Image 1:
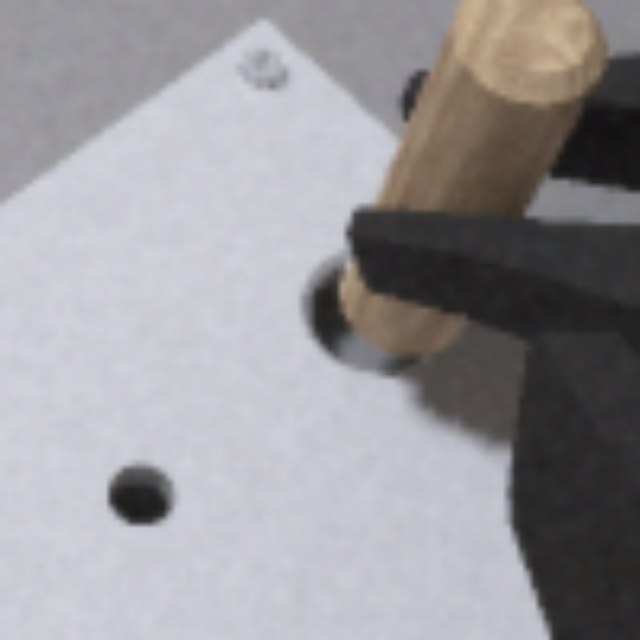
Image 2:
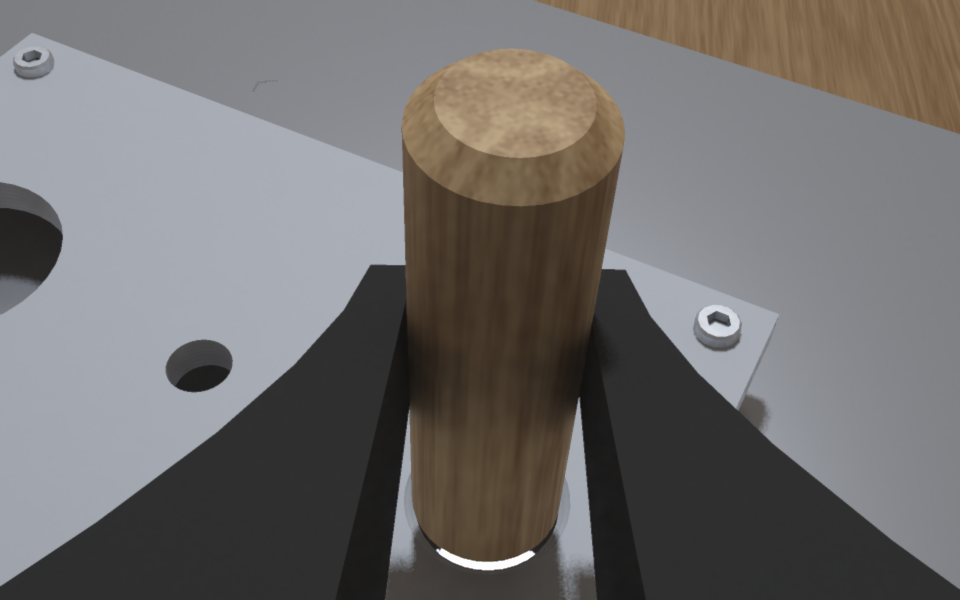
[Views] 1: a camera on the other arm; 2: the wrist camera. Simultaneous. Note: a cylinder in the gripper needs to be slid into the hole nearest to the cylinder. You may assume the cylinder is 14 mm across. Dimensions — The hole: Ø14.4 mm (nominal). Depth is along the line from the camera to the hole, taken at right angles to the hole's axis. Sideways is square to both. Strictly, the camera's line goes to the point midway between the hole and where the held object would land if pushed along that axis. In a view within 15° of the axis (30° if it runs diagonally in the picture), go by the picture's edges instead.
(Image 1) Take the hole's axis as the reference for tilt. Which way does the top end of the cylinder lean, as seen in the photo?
Right
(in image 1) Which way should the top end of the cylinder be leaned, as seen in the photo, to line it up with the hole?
Left
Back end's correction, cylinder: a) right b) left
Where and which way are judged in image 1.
b
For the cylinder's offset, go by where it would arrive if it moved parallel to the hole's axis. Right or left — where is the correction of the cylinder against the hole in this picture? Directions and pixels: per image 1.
Left
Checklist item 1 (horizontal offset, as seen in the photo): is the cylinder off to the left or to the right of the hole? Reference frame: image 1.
Right
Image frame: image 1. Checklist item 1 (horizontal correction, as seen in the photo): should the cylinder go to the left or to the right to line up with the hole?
Left
